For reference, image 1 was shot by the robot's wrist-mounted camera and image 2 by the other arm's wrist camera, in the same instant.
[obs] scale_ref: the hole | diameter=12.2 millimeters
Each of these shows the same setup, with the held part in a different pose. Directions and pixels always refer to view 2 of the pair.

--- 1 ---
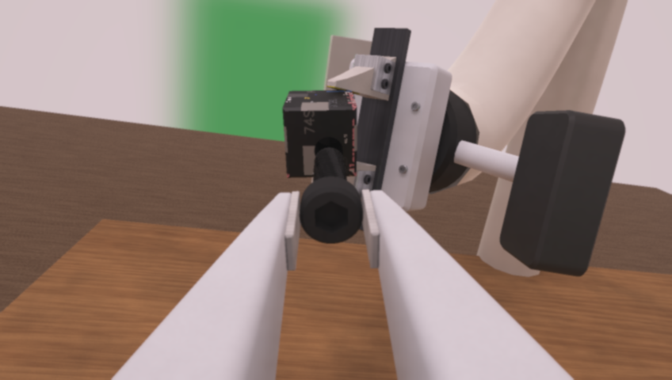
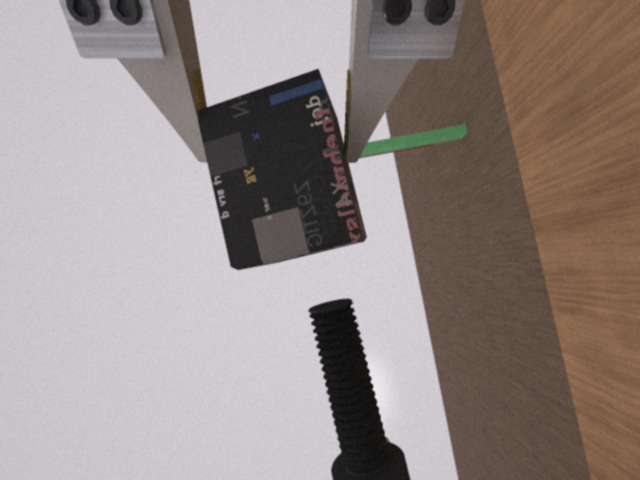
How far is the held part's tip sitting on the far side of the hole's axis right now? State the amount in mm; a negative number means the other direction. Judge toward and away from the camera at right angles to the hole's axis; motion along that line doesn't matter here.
0.0

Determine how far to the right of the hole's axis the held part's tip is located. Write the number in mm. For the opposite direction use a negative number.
-0.1

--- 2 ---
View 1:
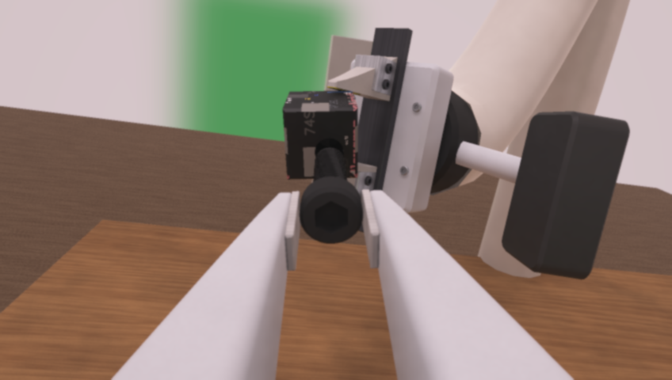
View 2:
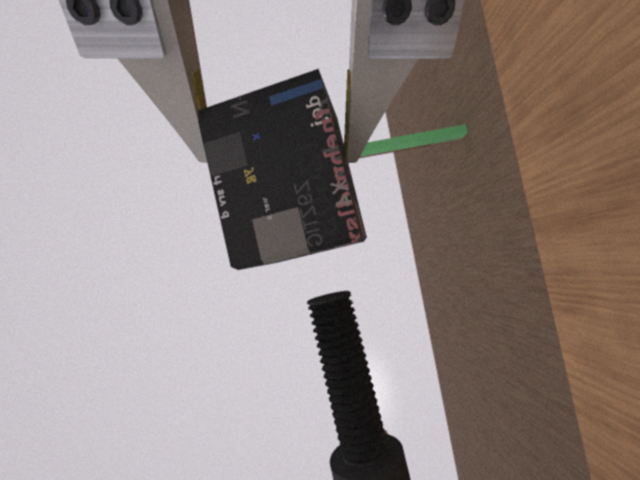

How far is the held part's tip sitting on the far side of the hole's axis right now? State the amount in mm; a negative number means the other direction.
0.0

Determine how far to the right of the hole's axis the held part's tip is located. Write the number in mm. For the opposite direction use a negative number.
0.0

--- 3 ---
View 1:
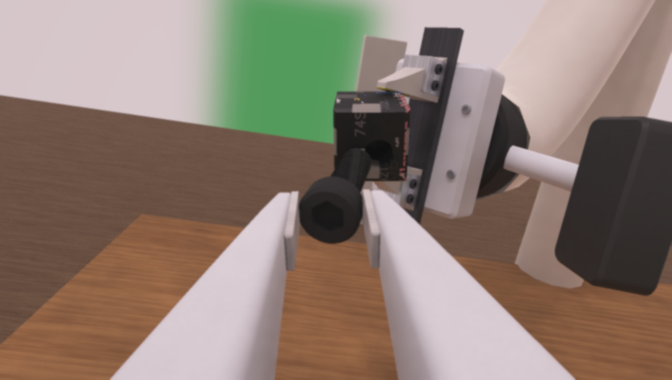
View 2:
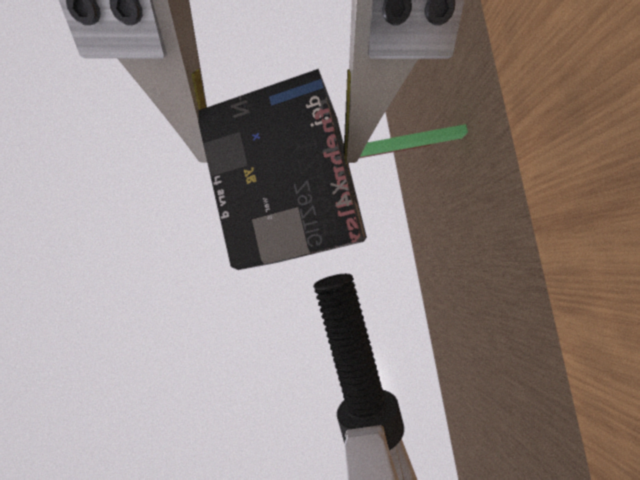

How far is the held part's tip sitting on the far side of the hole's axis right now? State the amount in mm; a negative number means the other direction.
8.7

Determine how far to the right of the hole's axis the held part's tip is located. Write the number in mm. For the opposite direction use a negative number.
2.1

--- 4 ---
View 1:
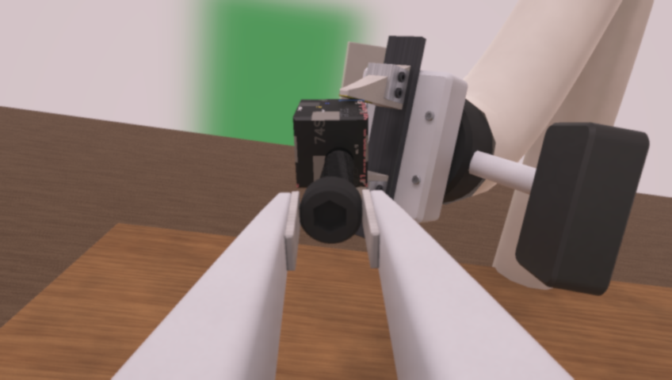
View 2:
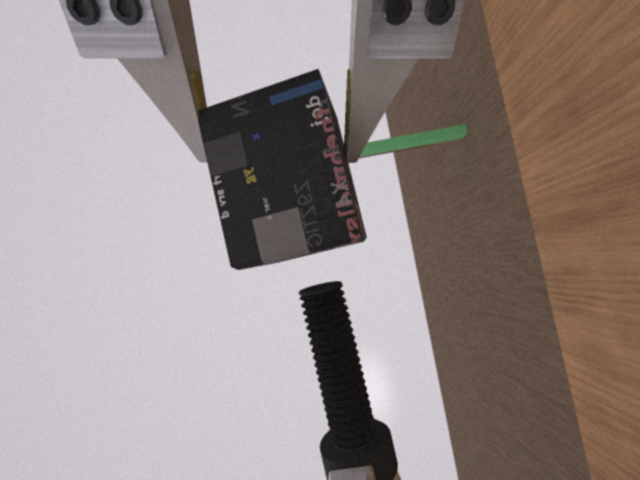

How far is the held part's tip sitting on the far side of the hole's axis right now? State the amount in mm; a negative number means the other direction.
0.3

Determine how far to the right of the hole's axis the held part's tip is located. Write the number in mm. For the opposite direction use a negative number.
-1.5

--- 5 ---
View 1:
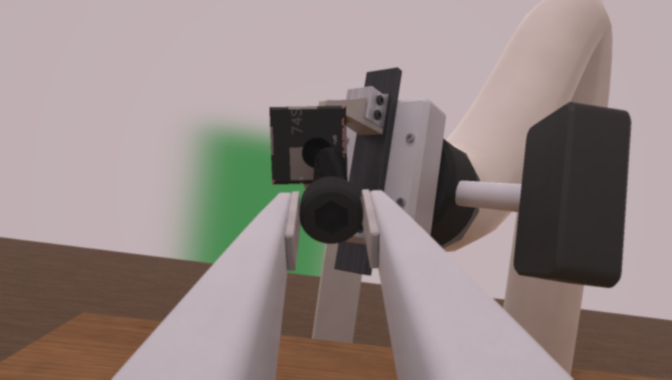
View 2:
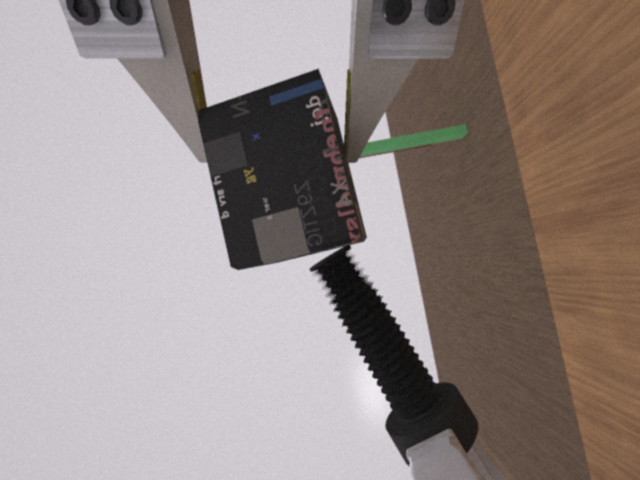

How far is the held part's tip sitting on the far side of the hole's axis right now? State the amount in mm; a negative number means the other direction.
-5.4

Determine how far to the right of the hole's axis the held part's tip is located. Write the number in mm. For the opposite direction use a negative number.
2.5

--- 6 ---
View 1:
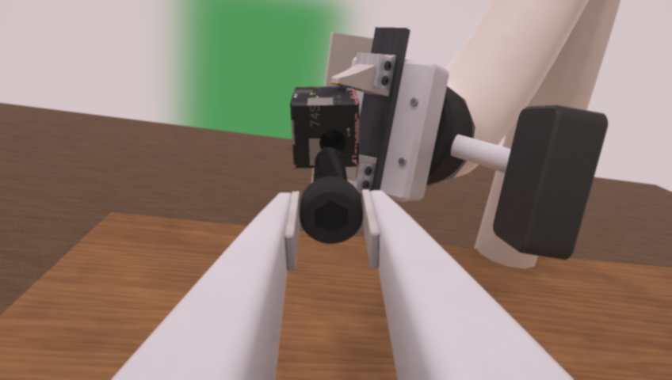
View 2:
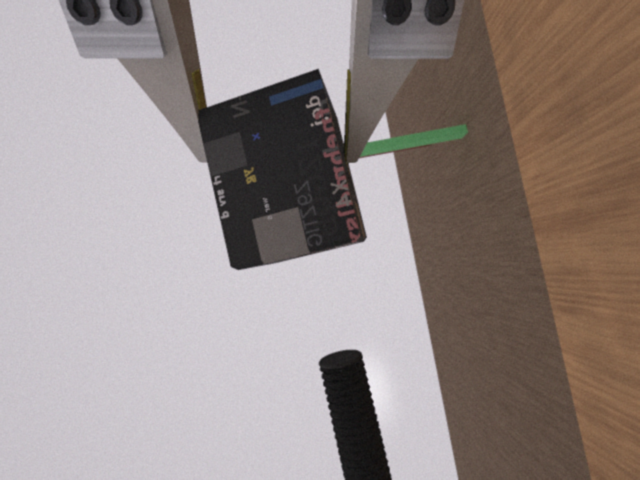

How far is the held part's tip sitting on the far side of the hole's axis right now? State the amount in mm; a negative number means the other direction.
2.0

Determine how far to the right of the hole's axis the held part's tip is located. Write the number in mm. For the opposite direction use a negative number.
-0.7
